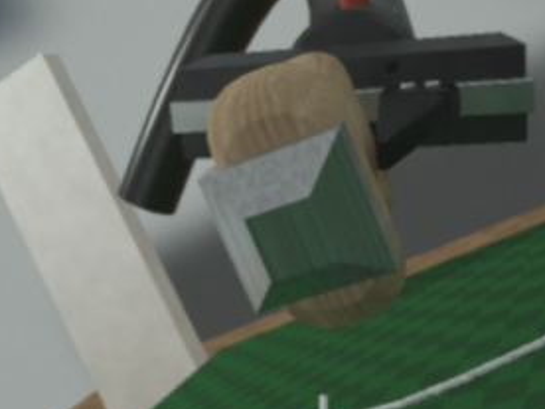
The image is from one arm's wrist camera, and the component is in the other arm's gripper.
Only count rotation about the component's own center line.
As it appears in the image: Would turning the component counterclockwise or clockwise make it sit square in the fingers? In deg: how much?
clockwise, 18°

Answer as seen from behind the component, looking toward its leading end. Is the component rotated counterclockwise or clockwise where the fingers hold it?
clockwise
